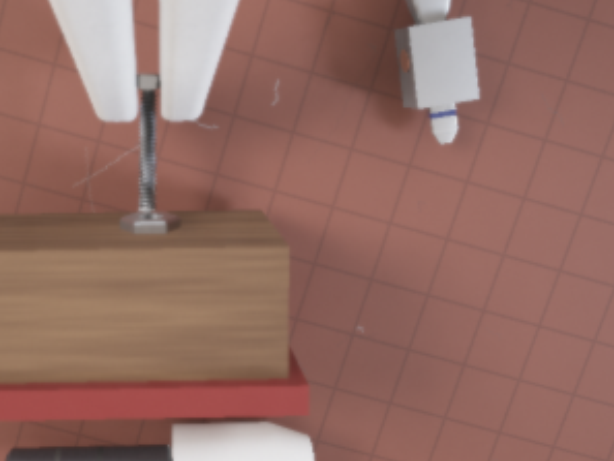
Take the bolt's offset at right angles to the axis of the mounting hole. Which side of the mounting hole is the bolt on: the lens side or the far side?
the far side
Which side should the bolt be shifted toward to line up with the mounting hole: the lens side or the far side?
the lens side
